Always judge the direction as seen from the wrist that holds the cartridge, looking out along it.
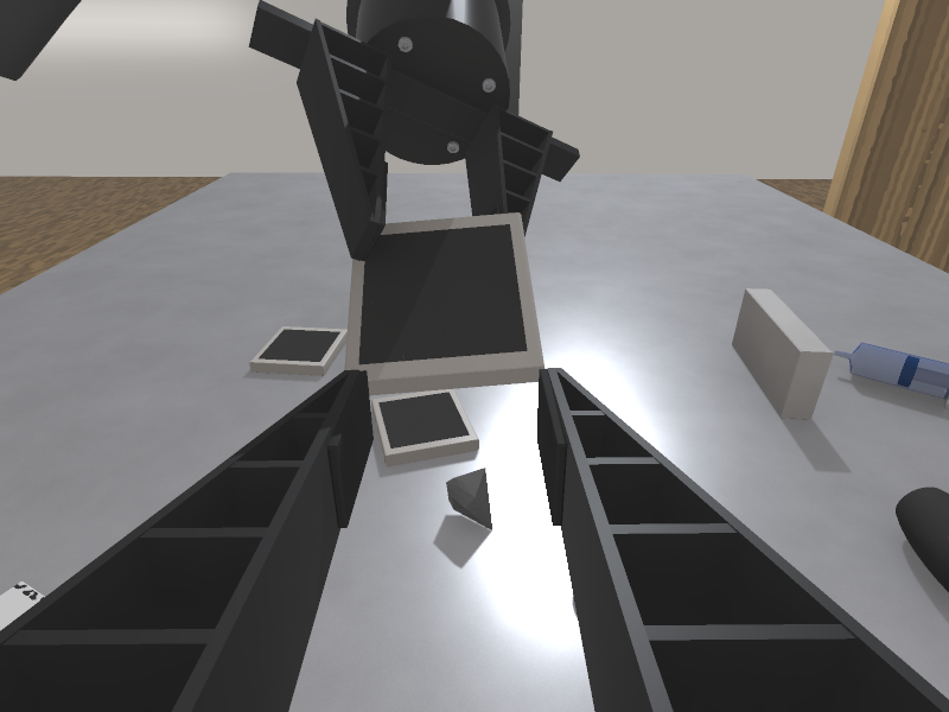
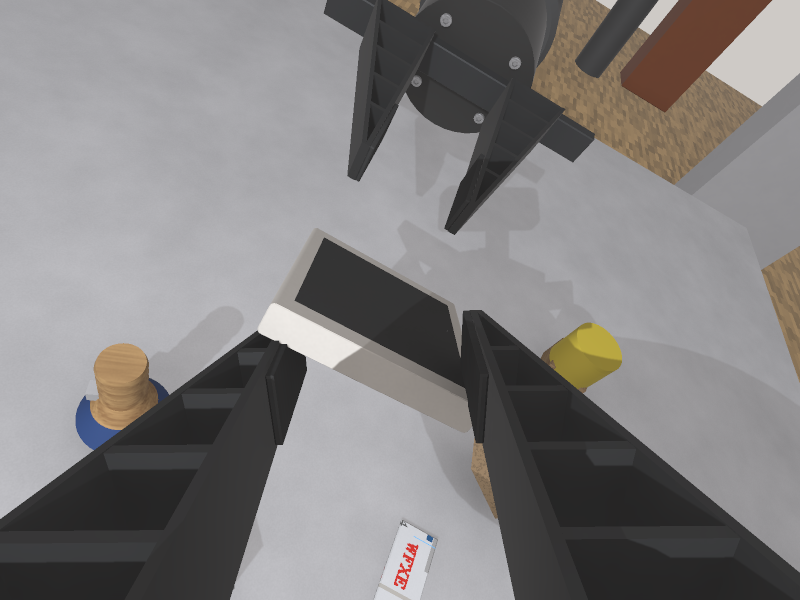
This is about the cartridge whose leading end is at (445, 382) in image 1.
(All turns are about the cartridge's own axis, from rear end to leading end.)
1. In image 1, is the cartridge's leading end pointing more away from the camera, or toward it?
toward
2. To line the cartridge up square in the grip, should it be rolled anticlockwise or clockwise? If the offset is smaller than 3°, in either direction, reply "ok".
anticlockwise
